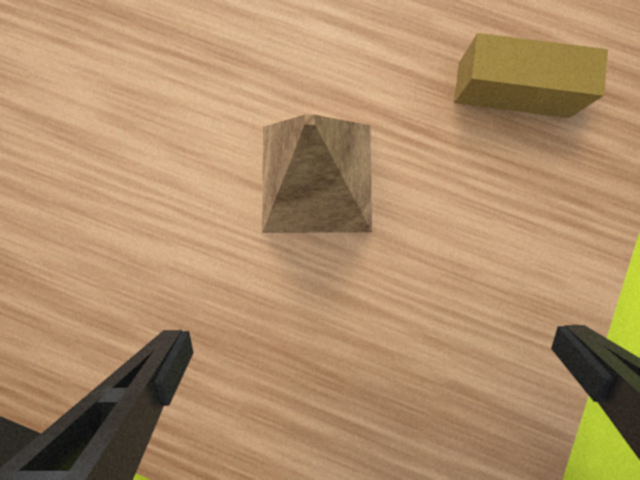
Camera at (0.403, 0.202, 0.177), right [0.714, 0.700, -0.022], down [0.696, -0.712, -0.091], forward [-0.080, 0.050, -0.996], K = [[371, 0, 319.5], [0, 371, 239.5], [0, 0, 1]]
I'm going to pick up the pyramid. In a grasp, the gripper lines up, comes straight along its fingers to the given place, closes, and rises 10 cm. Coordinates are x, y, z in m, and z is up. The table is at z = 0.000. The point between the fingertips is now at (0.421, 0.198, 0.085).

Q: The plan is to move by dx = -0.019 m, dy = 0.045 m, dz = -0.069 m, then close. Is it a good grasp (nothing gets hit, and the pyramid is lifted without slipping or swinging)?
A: No.

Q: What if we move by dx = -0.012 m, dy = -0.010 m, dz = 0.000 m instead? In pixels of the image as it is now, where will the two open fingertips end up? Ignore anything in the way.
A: (127, 336) and (484, 331)

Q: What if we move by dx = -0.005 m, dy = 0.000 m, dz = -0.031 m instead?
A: (216, 312) and (482, 309)

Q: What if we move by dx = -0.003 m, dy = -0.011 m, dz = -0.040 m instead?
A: (204, 337) and (453, 334)

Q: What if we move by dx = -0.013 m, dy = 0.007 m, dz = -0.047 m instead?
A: (227, 278) and (461, 274)

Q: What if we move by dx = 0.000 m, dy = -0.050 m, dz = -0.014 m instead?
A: (79, 464) and (398, 462)

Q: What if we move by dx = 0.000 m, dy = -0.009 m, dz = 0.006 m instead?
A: (156, 372) and (542, 368)

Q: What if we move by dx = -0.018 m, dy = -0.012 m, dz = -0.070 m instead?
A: (202, 303) and (404, 300)

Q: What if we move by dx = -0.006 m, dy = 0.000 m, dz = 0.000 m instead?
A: (174, 322) and (532, 317)
